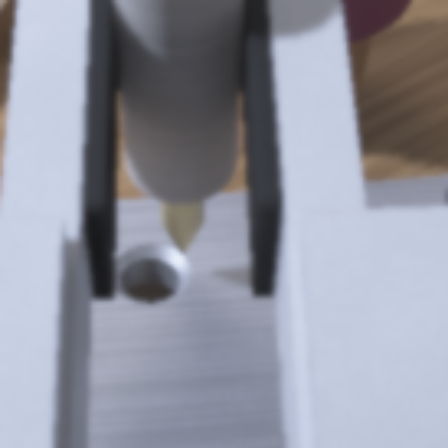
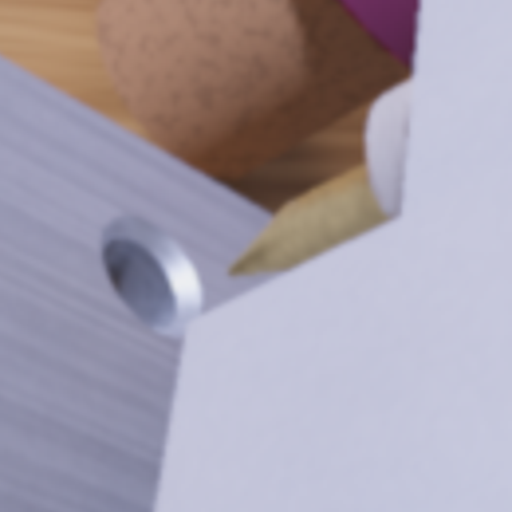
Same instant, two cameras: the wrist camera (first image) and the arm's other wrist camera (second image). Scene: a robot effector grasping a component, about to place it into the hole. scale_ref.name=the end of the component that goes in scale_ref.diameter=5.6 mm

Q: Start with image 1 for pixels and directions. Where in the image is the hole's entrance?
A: [150, 273]
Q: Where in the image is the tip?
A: [183, 251]
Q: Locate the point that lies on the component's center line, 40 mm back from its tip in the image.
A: [179, 57]
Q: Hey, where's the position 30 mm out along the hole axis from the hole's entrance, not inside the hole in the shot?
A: [152, 105]
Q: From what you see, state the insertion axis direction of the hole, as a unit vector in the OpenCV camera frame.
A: [0.00, 0.79, 0.61]
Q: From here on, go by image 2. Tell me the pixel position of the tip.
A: [230, 272]
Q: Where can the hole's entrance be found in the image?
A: [152, 275]
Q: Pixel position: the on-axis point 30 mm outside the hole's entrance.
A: [441, 78]
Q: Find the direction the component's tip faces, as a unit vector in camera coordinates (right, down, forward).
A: [-0.78, 0.41, 0.48]
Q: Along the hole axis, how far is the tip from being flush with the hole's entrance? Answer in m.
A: 0.004 m
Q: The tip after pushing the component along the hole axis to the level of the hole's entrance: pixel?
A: [190, 299]
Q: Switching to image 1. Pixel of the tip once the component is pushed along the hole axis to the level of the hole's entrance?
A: [182, 274]
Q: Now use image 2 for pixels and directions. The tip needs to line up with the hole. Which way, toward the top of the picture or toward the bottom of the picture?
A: Up
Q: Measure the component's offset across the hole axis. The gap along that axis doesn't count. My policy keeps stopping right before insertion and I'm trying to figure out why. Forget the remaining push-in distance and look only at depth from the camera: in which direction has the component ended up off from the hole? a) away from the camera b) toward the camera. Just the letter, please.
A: a
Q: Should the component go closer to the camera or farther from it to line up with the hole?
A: Closer
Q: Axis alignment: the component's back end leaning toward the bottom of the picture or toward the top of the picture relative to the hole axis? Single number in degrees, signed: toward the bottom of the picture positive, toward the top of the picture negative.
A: 5.2
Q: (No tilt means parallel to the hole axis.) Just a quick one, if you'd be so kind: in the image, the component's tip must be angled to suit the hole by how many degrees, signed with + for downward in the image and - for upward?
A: +5.2°
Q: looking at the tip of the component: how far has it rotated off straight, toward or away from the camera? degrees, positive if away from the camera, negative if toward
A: +10.0°
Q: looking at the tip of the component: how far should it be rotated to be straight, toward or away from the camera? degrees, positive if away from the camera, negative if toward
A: -10.0°
